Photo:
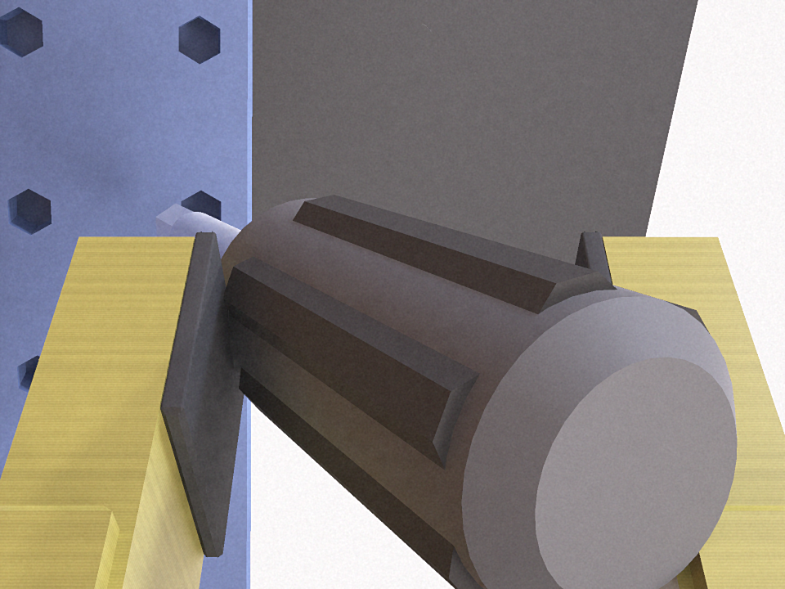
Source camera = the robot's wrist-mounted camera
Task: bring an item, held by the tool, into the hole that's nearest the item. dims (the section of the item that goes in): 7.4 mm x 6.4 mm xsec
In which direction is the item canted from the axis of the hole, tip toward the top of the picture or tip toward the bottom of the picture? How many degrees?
0°

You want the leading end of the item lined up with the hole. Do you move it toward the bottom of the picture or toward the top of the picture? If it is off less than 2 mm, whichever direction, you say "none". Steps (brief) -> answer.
Tip at (176, 226), hole at (201, 212)
Gap along the axis ≈ 14.8 mm
Pushed straight in, it lands at (176, 211)
Its miss has a component of 1.9 px toward the top of the picture
Scale that way ≈ 5.87 px/mm
Offset = 1.9 / 5.87 = 0.3 mm
=> none
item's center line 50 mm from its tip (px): (300, 295)
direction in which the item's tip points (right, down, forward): [-0.46, -0.21, 0.86]
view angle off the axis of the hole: 9°
